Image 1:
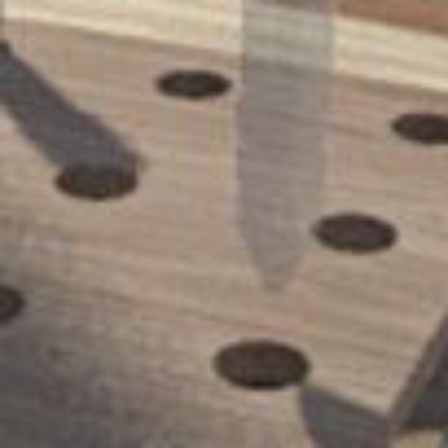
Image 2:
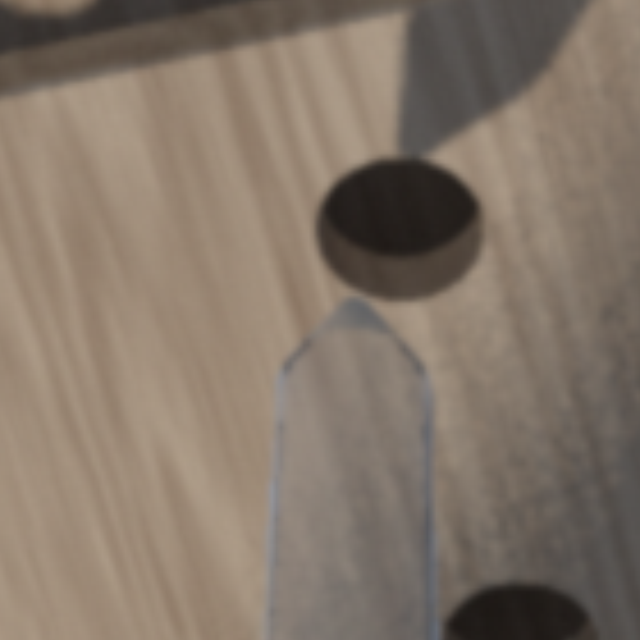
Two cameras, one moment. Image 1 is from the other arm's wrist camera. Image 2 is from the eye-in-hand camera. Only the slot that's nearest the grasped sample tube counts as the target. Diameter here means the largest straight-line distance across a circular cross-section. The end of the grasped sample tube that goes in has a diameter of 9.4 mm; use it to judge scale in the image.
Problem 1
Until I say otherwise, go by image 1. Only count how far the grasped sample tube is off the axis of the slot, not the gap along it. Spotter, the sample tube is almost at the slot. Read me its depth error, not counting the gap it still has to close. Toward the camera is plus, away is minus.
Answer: -3 mm
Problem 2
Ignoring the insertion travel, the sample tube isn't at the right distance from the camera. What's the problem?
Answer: It's too far from the camera.
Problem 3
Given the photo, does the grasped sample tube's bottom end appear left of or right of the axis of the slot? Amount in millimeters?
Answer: Right, 1 mm
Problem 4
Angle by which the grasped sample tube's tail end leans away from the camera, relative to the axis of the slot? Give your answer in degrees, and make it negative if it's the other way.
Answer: 0.0
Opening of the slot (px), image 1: (261, 365)
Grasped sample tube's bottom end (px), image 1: (274, 287)
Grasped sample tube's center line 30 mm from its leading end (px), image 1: (288, 34)
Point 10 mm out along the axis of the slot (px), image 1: (266, 285)
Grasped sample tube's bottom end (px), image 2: (354, 312)
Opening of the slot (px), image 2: (400, 230)
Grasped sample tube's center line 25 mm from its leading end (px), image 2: (351, 576)
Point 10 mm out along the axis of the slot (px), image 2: (401, 319)
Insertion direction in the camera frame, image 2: [0.02, -0.39, 0.92]
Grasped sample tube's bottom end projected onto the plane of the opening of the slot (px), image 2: (355, 239)
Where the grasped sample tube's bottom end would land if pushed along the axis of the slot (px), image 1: (270, 352)
